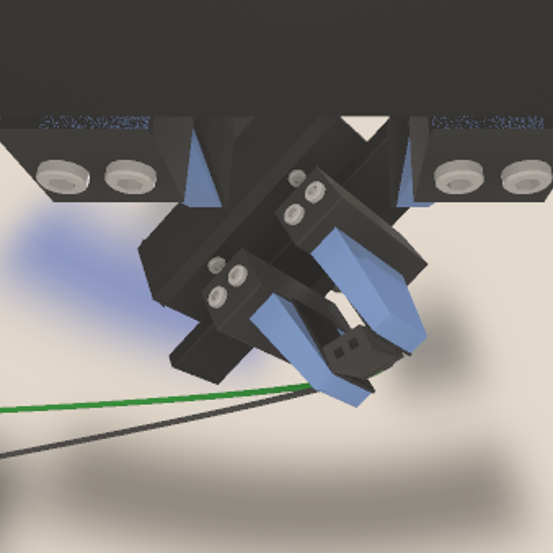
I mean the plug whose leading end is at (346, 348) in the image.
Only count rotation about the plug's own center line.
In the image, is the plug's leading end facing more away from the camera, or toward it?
toward
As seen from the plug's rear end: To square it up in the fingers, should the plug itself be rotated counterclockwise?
no
